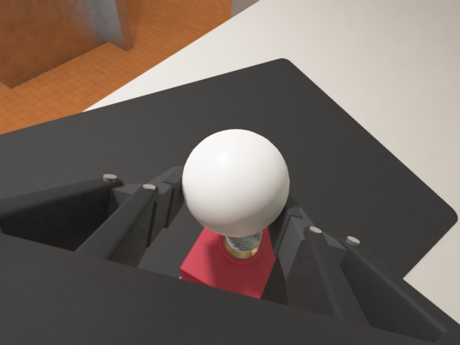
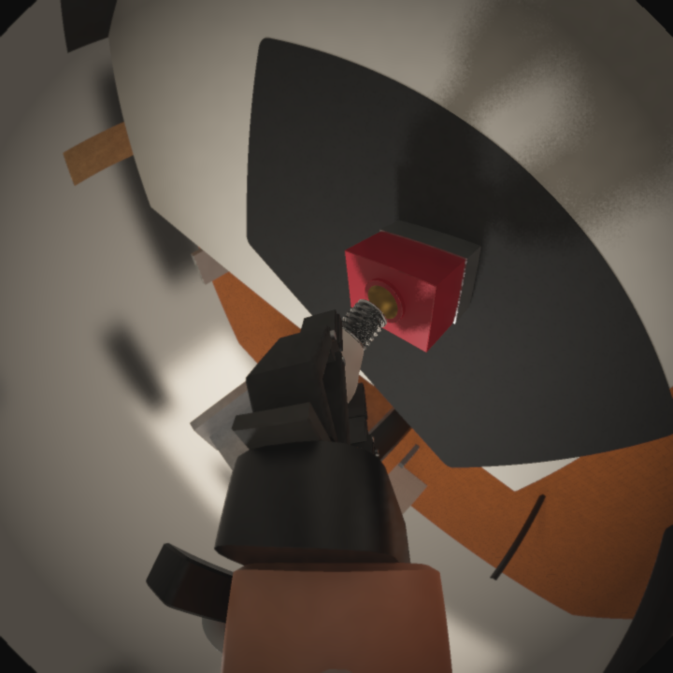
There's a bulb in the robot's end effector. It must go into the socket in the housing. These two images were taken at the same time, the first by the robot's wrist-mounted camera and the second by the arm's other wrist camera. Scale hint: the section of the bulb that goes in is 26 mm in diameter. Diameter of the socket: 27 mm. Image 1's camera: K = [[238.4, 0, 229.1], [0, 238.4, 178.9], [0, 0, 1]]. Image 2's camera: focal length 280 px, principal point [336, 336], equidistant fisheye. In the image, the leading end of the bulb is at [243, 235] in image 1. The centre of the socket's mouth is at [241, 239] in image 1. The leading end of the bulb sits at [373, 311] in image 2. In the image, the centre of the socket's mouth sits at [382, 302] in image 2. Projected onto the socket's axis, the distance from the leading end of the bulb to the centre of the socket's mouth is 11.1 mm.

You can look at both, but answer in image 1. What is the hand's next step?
Swing the bulb's tail end 15° right and 9° down in the image, pivoting on its leading end. Shift the bulb 0.9 mm right and 0.6 mm up in the image. Then slide it straight in.
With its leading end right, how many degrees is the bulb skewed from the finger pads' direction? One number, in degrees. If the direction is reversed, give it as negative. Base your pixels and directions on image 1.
17
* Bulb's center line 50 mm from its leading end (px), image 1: [236, 192]
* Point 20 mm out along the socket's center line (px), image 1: [247, 230]
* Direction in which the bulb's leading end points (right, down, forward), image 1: [0.12, 0.65, 0.75]
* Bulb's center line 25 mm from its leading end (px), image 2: [349, 338]
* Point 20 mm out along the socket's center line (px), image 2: [363, 317]
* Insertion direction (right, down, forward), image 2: [0.71, -0.55, 0.44]
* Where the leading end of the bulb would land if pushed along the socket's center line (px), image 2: [383, 303]
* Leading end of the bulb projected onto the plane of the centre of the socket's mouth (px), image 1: [240, 240]
